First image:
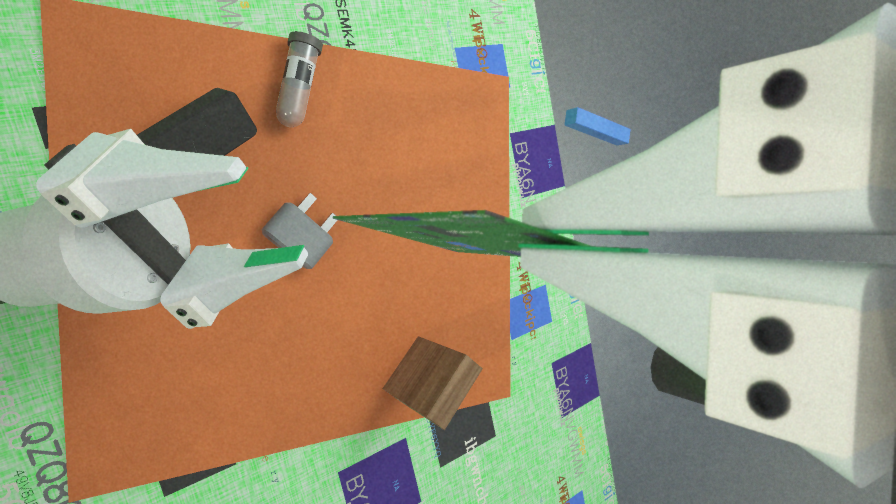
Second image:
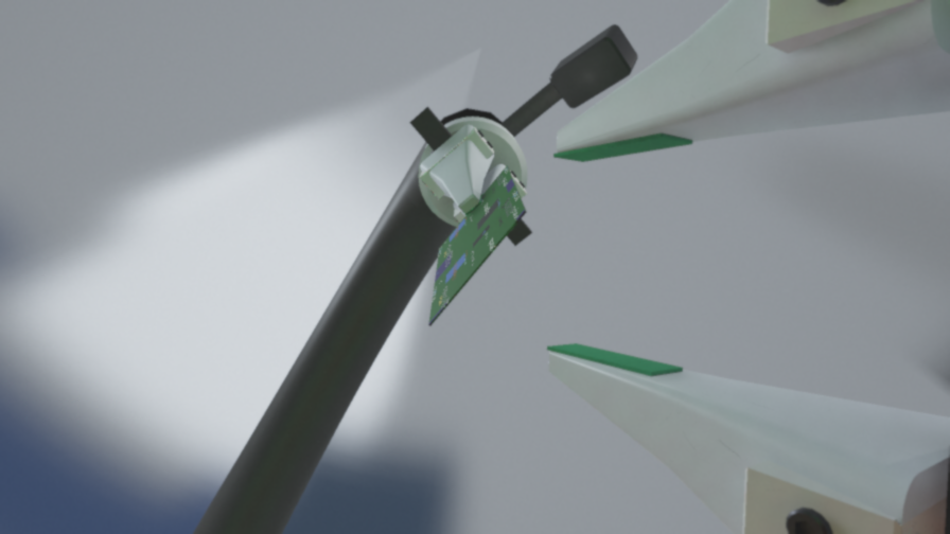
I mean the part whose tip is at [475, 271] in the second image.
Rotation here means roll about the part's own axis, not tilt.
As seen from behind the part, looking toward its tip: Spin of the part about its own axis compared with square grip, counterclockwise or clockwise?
Clockwise

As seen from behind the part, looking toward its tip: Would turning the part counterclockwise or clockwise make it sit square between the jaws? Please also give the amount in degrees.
12° counterclockwise

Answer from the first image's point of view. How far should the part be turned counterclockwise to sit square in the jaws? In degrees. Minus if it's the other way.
12
